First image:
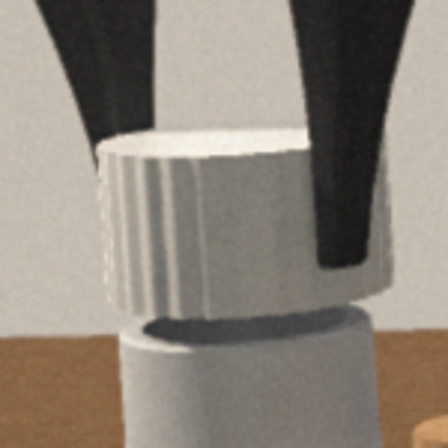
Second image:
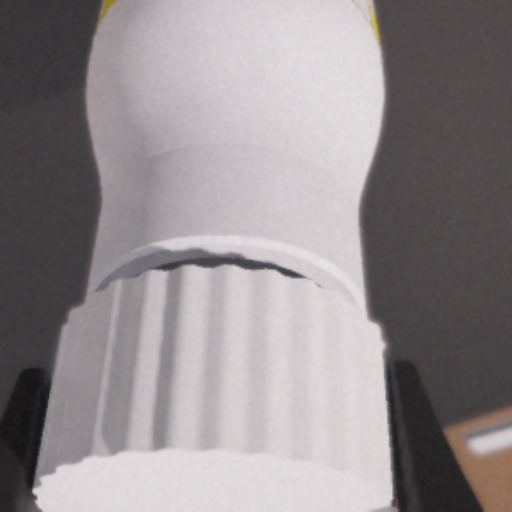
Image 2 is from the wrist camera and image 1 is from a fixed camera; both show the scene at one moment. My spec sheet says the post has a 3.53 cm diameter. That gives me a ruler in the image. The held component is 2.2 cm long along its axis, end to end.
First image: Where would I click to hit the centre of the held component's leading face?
[251, 290]
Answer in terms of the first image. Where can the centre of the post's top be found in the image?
[245, 321]
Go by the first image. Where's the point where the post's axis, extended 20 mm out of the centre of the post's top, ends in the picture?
[235, 178]
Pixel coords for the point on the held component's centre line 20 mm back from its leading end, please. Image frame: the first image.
[242, 147]
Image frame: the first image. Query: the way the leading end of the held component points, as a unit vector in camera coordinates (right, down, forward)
[0.06, 0.99, 0.09]
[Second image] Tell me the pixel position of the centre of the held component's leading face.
[222, 358]
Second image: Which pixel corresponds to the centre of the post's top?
[224, 325]
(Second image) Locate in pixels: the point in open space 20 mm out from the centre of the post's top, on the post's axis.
[218, 470]
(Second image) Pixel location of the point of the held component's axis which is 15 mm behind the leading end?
[216, 468]
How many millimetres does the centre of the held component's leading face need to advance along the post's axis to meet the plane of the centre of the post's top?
4 mm
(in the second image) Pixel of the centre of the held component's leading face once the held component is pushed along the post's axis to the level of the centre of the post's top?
[223, 330]
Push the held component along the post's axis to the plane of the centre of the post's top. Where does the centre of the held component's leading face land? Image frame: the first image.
[253, 319]
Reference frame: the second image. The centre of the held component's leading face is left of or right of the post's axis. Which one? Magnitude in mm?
0 mm
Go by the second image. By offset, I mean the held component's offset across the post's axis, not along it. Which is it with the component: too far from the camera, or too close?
Too far from the camera, 1 mm.
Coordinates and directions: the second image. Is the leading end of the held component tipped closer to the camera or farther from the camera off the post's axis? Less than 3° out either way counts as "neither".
neither
